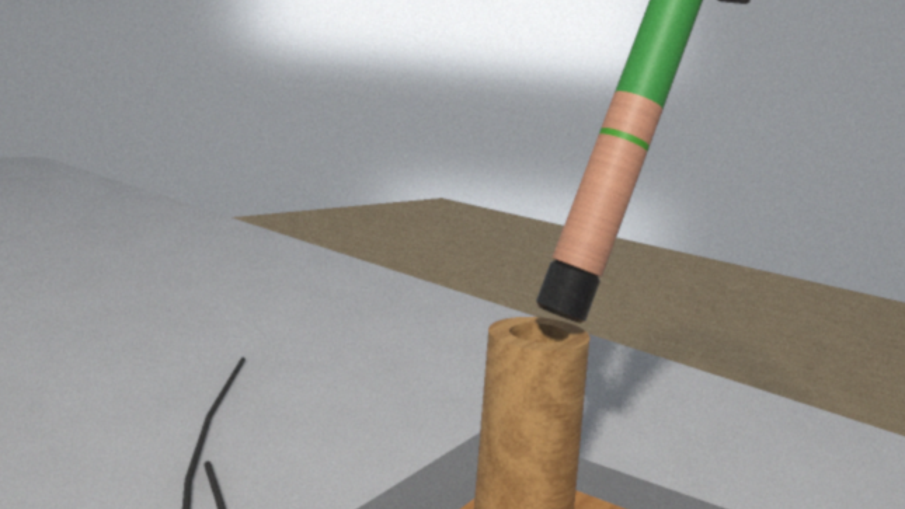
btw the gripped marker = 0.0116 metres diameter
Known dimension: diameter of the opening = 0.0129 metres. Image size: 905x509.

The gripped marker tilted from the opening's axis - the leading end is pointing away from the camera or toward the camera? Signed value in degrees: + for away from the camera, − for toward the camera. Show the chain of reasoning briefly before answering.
If it were straight, the gripped marker would be seen about 73° from end-on
It's seen about 88° from end-on
Its upper end leans 88 - 73 = 15° away from the camera, so its leading end points toward the camera
So: -15
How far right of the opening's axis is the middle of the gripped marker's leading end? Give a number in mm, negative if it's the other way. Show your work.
Leading end at (559, 315), opening at (539, 332)
Gap along the axis ≈ 4.5 mm
Pushed straight in, it lands at (557, 335)
Its miss has a component of 18.4 px right
Scale that way ≈ 4.64 px/mm
Offset = 18.4 / 4.64 = 4.0 mm
So: 4.0
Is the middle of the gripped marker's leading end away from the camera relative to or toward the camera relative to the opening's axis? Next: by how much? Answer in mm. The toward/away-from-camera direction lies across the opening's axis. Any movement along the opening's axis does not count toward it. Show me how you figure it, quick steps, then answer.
Leading end at (559, 315), opening at (539, 332)
Gap along the axis ≈ 4.5 mm
Pushed straight in, it lands at (557, 335)
Its miss has a component of 1.3 px toward the camera
Scale that way ≈ 1.49 px/mm
Offset = 1.3 / 1.49 = 0.9 mm
So: Toward, 0.9 mm
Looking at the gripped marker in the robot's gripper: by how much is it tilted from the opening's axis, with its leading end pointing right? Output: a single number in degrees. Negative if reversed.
-16
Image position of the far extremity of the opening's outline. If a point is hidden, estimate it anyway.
(540, 323)
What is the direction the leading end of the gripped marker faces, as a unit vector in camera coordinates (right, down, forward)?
[-0.36, 0.92, -0.16]
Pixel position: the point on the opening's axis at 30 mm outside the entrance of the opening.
(550, 195)
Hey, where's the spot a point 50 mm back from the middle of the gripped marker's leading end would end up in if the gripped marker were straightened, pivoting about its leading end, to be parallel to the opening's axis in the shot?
(579, 82)
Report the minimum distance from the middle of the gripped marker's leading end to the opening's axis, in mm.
4.0 mm
